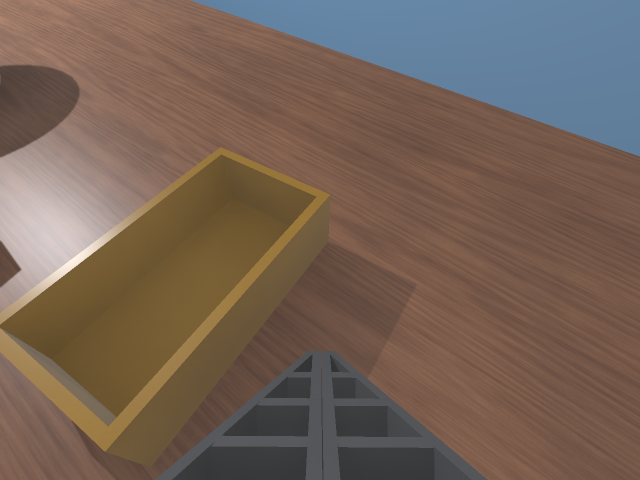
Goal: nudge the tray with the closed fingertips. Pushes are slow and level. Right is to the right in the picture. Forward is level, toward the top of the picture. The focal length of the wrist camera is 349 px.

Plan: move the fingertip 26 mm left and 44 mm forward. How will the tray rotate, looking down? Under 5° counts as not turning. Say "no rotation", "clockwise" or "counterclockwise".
counterclockwise
